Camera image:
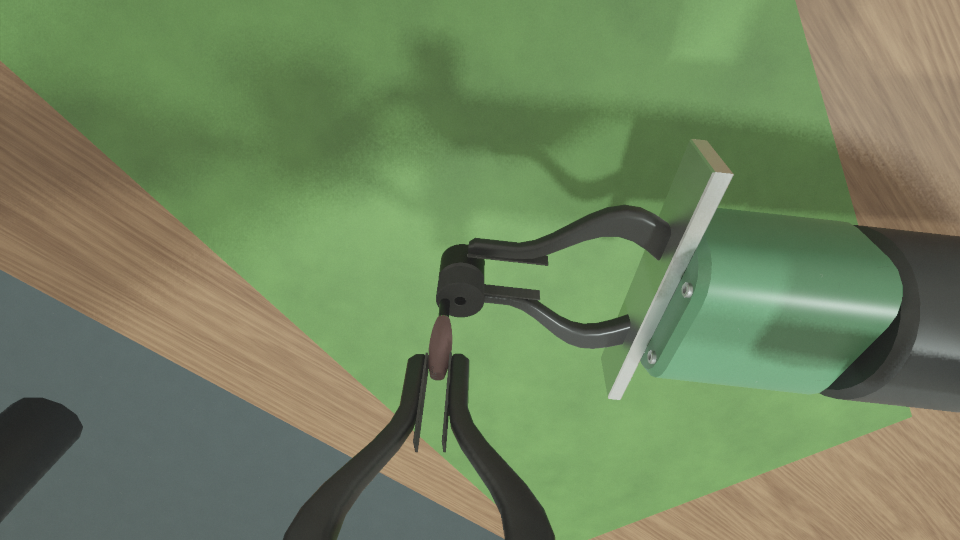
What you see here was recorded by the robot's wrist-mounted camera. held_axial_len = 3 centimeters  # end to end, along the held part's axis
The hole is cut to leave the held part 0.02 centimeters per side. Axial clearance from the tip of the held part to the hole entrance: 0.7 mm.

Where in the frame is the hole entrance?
(460, 301)
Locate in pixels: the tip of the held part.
(445, 301)
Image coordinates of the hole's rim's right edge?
(465, 301)
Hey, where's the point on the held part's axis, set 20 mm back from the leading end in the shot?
(440, 348)
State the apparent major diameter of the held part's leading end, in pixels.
10 px
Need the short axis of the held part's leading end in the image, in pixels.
7 px
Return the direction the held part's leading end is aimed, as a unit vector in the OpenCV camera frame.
[0.02, -0.69, 0.73]
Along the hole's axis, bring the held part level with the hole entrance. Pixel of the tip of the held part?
(445, 300)
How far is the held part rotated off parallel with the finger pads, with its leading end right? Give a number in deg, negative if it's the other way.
0
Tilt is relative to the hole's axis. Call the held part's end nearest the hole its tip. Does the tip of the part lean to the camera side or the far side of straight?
It leans to the camera side, by 3°.
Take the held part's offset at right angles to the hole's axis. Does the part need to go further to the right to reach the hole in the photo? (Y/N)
Y
